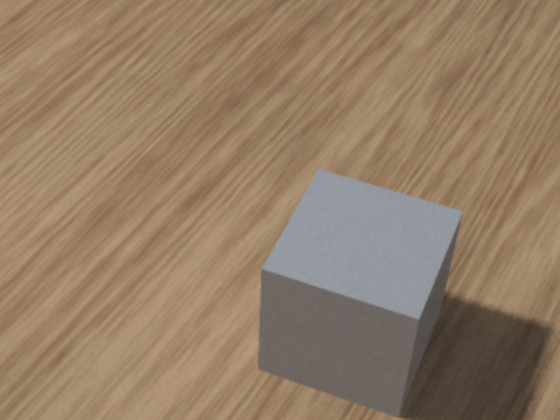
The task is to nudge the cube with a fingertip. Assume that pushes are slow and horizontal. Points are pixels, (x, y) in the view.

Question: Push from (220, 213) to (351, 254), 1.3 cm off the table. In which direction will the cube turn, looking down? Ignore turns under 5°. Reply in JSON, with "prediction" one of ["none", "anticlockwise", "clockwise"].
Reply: {"prediction": "clockwise"}
